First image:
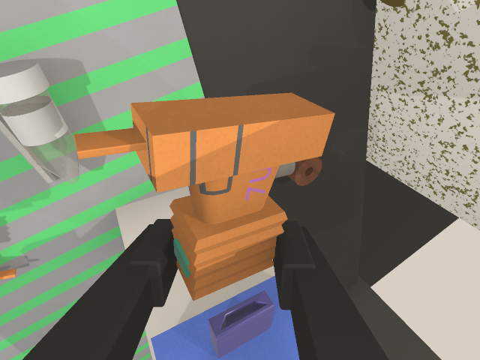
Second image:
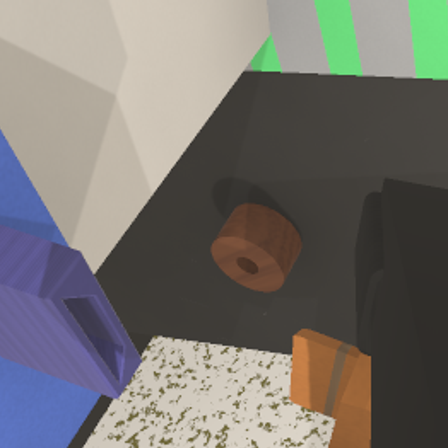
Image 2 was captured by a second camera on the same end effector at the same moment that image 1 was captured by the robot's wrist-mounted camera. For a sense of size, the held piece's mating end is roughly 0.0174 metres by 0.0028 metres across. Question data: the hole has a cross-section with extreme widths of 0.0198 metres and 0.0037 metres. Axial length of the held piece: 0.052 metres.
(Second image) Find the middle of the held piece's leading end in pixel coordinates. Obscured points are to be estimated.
(295, 361)
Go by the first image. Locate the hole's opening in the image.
(242, 311)
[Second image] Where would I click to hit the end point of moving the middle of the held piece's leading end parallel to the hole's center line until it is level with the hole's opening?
(93, 292)
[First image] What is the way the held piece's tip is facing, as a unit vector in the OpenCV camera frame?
[-0.11, 0.83, 0.55]
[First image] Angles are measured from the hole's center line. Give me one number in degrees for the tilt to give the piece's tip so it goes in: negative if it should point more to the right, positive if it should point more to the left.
-6°
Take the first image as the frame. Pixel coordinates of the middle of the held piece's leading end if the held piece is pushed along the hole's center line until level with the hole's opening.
(224, 315)
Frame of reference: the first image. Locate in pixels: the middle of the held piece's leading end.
(222, 274)
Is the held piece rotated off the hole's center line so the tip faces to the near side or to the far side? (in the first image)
near side
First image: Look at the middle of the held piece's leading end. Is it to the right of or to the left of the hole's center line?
left
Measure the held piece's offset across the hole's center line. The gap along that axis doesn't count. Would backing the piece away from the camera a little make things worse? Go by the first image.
No
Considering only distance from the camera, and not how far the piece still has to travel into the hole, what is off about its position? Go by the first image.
It is too close to the camera
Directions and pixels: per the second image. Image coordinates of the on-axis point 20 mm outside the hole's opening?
(247, 385)
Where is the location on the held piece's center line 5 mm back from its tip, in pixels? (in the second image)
(337, 377)
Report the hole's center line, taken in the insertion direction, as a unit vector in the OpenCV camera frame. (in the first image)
[-0.01, 0.79, 0.62]
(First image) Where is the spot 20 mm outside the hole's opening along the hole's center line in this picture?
(243, 281)
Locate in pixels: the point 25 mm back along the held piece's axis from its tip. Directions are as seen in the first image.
(228, 212)
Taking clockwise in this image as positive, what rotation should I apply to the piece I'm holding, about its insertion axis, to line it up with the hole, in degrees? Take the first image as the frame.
+2°
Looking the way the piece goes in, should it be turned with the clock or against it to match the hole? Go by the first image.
With it
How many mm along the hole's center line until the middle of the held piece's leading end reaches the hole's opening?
25.9 mm
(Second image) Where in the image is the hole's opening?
(103, 334)
